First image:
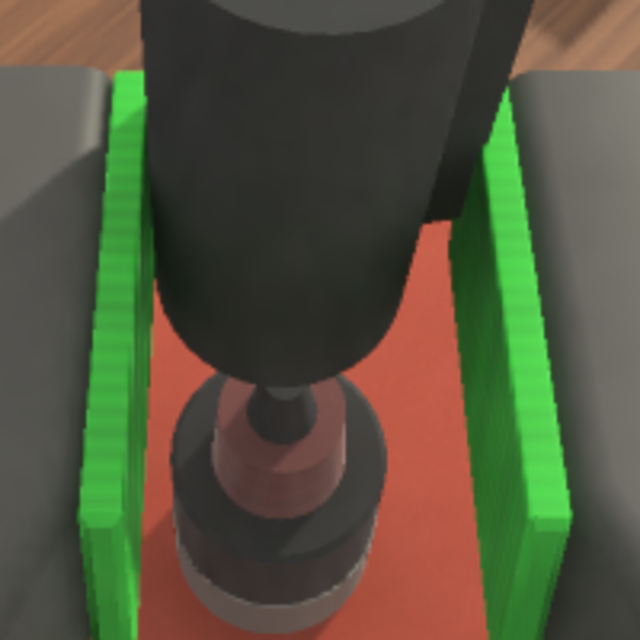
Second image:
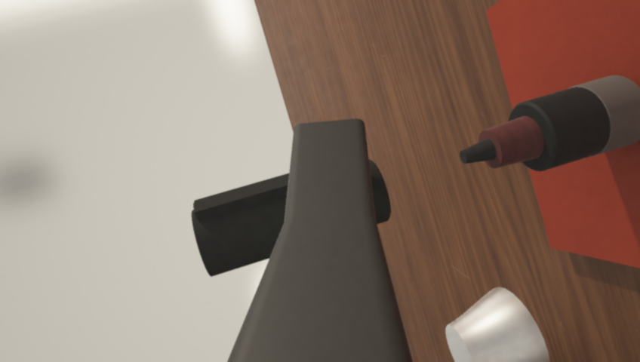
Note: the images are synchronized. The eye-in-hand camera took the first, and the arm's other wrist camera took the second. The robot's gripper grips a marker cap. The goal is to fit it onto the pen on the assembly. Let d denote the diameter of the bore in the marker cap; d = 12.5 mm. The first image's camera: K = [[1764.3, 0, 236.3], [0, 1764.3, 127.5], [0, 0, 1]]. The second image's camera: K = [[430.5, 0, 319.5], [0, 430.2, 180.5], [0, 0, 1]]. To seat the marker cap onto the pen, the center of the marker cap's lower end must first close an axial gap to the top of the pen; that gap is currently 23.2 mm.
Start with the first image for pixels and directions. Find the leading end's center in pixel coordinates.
[279, 270]

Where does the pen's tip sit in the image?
[284, 378]

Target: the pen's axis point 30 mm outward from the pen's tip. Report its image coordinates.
[298, 203]

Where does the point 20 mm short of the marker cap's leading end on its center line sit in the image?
[295, 123]

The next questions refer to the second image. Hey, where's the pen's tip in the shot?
[463, 157]

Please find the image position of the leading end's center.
[377, 189]

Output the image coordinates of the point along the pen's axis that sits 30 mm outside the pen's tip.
[348, 191]

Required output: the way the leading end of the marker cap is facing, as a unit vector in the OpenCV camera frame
[0.95, -0.28, 0.15]

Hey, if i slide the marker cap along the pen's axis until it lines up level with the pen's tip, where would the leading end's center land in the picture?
[465, 163]

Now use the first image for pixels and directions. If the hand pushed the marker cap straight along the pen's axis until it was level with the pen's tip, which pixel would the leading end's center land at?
[272, 394]

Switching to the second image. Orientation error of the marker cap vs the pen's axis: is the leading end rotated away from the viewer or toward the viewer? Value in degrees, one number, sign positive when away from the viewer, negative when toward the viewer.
1

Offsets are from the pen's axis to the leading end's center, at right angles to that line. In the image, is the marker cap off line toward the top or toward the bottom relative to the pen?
Toward the bottom

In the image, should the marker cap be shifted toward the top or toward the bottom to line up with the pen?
Toward the top
